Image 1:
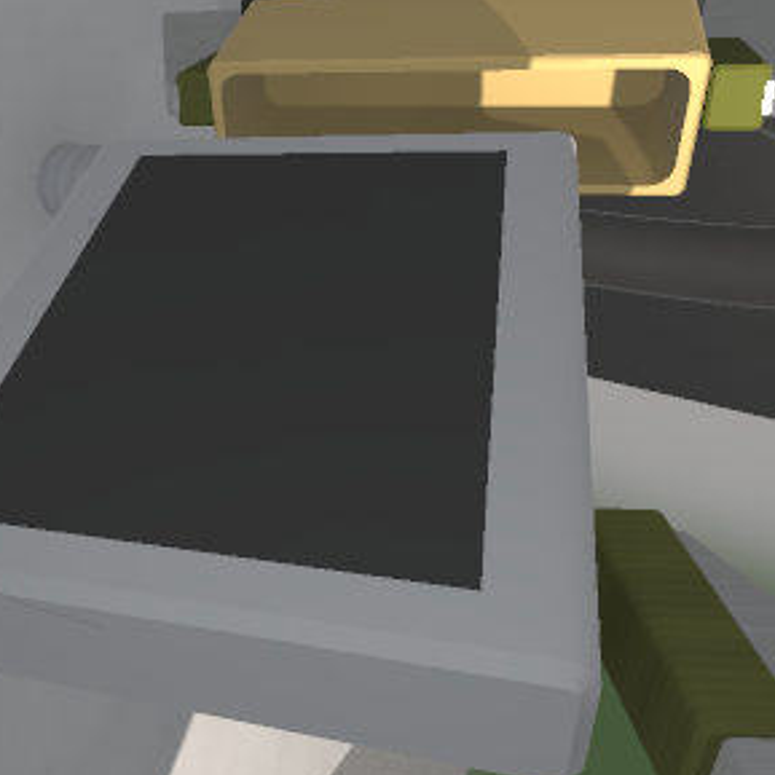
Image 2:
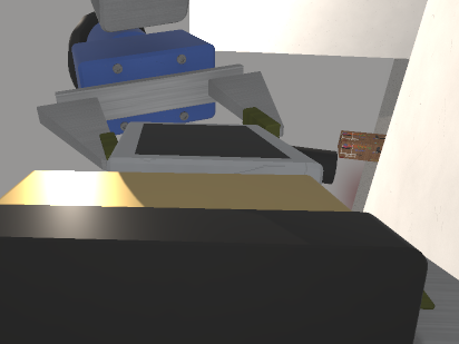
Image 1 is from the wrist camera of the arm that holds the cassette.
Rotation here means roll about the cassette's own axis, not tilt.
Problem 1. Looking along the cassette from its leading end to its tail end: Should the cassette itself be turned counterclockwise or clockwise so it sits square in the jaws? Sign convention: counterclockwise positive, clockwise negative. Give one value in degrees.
+9
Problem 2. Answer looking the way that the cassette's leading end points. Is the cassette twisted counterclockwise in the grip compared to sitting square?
Yes
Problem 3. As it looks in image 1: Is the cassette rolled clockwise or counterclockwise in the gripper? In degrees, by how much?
9° counterclockwise
